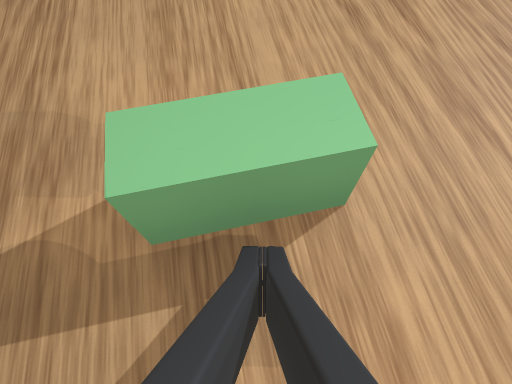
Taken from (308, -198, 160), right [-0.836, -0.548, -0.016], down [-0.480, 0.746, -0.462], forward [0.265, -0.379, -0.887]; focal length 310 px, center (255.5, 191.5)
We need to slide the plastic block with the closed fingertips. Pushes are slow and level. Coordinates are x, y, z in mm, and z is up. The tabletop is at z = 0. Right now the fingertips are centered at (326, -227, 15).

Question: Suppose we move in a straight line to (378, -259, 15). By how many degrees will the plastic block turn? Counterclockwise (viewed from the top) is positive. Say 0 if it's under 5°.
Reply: -25

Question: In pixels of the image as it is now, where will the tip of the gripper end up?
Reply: (214, 170)

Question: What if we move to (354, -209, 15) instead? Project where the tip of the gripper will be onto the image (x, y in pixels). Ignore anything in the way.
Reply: (192, 271)

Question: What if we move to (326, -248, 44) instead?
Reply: (289, 211)

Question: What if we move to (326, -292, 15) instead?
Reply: (326, 169)
